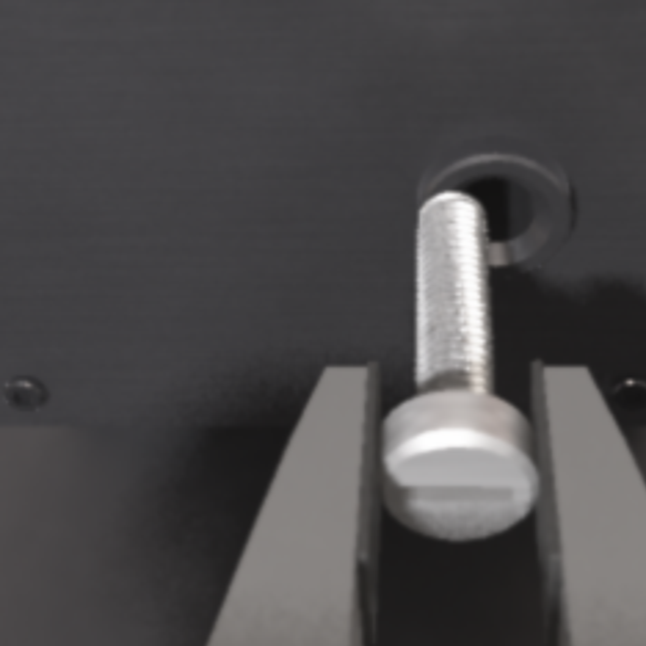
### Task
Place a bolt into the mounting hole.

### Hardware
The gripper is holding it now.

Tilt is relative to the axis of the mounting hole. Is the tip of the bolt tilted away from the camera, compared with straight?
No
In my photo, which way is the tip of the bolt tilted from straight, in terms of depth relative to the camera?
Toward the camera
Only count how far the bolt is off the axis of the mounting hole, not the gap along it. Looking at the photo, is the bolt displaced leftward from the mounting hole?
Yes
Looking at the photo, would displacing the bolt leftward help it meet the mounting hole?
No
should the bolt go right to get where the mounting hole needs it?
yes
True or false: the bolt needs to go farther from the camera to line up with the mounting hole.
True
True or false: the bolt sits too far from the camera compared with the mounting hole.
False
